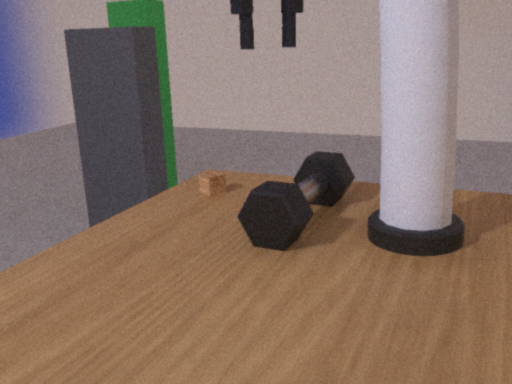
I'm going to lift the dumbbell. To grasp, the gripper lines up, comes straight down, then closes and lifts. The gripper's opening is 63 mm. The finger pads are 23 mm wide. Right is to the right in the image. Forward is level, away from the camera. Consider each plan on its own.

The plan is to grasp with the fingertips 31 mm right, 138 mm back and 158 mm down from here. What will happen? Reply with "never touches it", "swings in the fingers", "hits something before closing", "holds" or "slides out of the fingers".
slides out of the fingers

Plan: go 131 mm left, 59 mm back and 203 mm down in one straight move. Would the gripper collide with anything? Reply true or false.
true
